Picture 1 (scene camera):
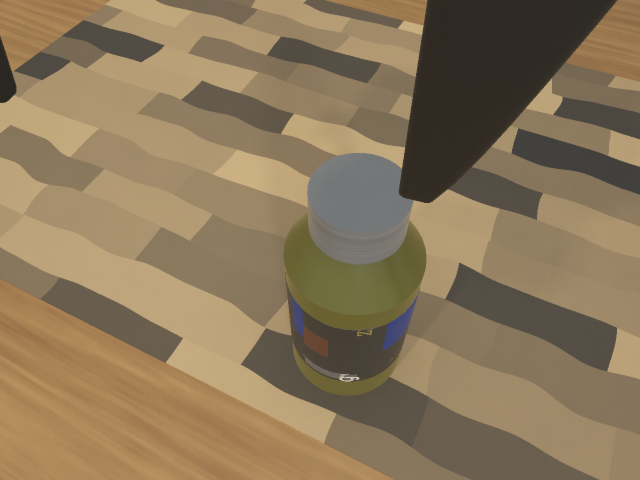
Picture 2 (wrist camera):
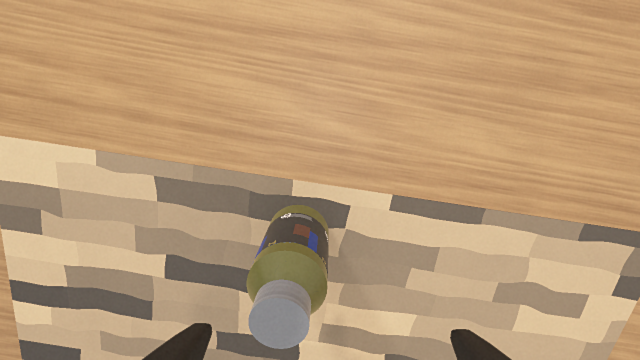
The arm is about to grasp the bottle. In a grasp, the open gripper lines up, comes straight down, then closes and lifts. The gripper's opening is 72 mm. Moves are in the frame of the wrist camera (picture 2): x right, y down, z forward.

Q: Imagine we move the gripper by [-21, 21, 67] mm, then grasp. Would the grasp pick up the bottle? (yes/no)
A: yes
